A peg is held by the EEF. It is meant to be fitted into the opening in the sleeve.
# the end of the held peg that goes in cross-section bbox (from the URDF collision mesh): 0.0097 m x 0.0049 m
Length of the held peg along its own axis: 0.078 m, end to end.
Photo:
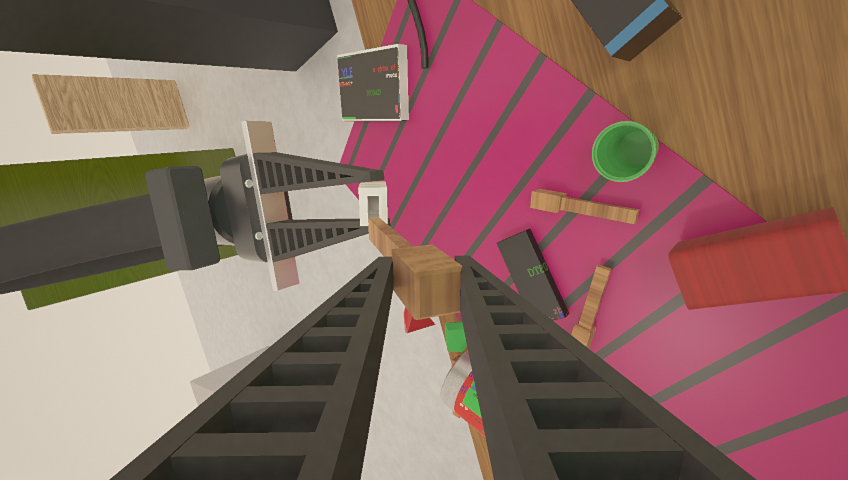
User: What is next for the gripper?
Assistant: Tilt the peg's tail end 13.0 deg left, pivoting on its tip. Shift the peg 8 mm up in the image. Then guide it straight in.
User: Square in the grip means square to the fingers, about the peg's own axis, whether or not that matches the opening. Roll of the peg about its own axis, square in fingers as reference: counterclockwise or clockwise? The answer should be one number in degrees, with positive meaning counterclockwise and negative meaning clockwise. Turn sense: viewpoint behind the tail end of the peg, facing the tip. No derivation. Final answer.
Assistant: -0.2
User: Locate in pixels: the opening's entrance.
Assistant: [373, 206]
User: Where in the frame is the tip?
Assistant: [373, 228]
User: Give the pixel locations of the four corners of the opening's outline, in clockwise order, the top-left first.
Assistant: [367, 196], [378, 195], [379, 217], [367, 217]
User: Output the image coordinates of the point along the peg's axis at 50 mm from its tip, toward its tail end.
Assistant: [408, 262]
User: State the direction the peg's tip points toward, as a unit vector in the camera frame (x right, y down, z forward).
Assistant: [-0.34, -0.27, 0.90]
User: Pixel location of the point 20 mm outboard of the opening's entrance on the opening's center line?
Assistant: [373, 215]
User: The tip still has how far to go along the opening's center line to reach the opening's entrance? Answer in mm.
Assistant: Can't tell exactly when looking along the axis: about 0 to 15 mm. A side view would settle it.
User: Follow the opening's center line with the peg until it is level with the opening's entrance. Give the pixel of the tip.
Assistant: [373, 225]
